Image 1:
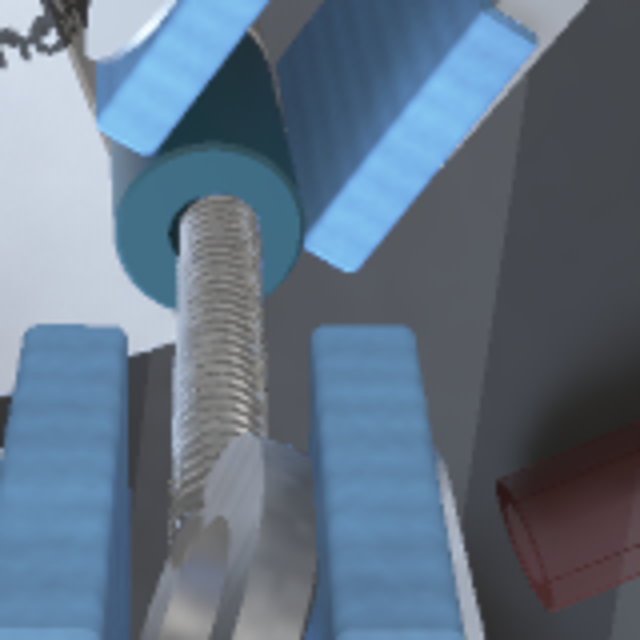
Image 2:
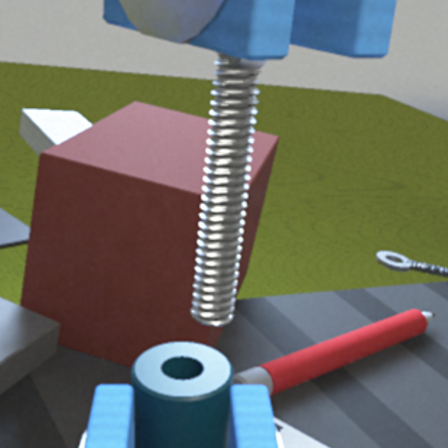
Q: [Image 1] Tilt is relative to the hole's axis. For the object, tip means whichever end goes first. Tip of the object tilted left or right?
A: Right
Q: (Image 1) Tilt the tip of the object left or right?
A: Left
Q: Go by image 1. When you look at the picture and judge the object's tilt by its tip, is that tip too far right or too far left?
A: The tip is too far right.
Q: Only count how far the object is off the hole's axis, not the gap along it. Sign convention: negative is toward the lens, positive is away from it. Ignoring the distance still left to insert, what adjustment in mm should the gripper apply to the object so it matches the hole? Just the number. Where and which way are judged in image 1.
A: 5.7
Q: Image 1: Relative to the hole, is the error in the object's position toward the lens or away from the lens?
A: Toward the lens
